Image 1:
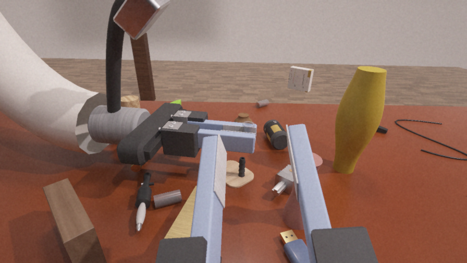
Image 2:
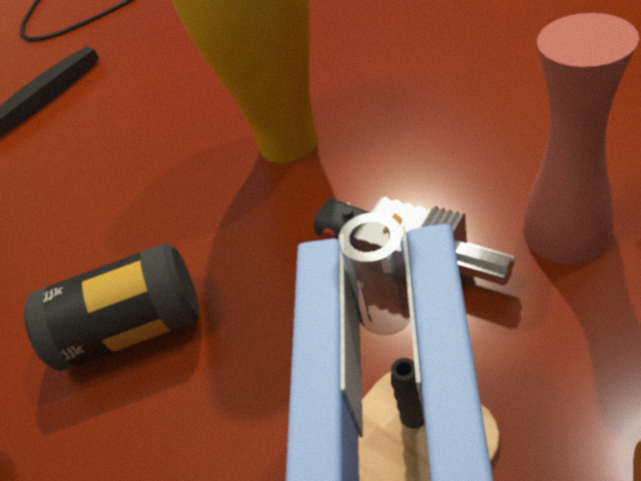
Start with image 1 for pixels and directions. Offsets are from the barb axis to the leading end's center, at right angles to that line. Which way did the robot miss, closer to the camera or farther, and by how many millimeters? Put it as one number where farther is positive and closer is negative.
+1.4 mm
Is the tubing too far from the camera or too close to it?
Too far from the camera, by 1.4 mm.
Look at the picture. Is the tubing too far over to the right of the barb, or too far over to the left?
right
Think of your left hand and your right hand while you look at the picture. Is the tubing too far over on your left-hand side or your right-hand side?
It's too far over on the right-hand side.
